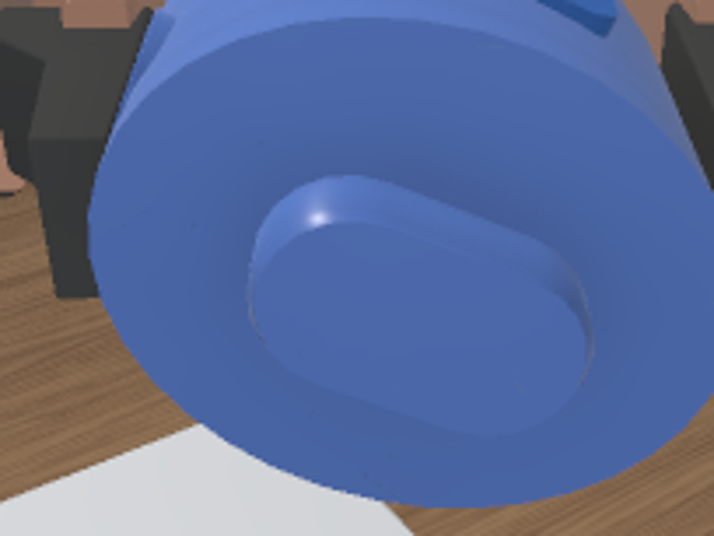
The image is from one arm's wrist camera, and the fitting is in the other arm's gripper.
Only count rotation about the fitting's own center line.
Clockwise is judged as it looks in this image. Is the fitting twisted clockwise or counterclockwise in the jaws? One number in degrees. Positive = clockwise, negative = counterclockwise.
+23.8
